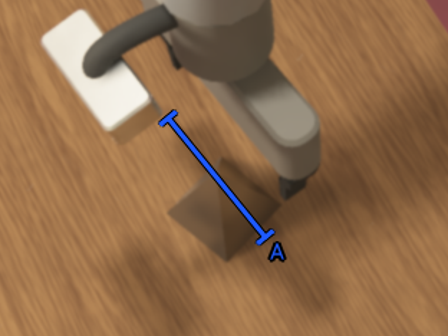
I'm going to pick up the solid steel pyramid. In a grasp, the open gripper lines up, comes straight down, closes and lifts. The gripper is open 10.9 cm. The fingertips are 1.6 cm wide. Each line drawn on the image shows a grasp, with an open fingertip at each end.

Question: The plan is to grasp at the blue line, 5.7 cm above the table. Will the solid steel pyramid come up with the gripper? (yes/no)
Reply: no
